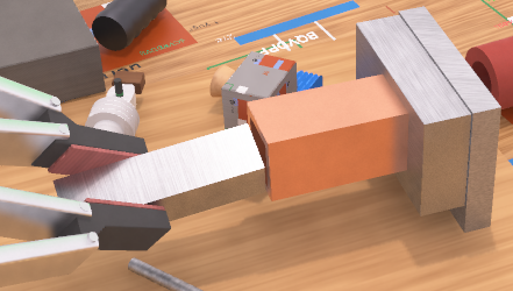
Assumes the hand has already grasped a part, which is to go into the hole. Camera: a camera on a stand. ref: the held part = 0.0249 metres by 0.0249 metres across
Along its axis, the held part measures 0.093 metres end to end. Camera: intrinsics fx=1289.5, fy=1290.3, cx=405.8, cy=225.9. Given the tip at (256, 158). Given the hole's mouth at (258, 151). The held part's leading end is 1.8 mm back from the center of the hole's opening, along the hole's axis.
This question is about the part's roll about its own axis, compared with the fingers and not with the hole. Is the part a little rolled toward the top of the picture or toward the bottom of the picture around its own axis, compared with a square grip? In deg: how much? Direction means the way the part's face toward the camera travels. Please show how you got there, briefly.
Across its tip, its midline runs from (248, 136) to (265, 180)
Square in the fingers, that would run from (248, 136) to (265, 180)
So it's rolled about 0°
=> 0°
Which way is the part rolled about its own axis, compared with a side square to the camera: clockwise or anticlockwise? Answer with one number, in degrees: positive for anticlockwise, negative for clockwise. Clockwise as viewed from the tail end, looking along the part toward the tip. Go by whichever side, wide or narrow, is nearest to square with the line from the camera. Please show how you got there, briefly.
Across its tip, its midline runs from (248, 136) to (265, 180)
Square to the camera, that would run from (249, 132) to (264, 183)
So it's rolled about 28° anticlockwise
=> 28
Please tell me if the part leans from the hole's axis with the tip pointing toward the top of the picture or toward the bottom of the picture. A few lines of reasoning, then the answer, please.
Tip at (256, 158)
50 mm back along its center line: (154, 188)
If it were straight, that would be at (153, 180)
The difference has a component of 8.0 px toward the bottom of the picture
At about 2.16 px/mm, that's 8.0 / 2.16 = 3.7 mm
Its tail end leans asin(3.7 / 50) = 4° that way, so its tip points toward the top of the picture
=> Up
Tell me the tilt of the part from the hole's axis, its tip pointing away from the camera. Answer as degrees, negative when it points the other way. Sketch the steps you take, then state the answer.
If it were straight, the part would be seen about 79° from end-on
It's seen about 83° from end-on
Its tail end leans 83 - 79 = 4° further from the camera, so its tip points nearer to the camera
=> -4
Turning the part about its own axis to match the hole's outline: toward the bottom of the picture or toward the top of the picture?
Up
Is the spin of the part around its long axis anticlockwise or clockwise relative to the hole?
Clockwise
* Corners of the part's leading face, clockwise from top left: (247, 123), (264, 167), (265, 192), (249, 149)
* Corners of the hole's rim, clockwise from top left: (249, 115), (265, 146), (267, 188), (252, 157)
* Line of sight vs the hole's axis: 78°
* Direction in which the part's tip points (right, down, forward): [0.93, -0.30, 0.22]
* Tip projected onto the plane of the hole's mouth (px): (260, 157)
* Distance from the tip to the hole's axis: 2.9 mm
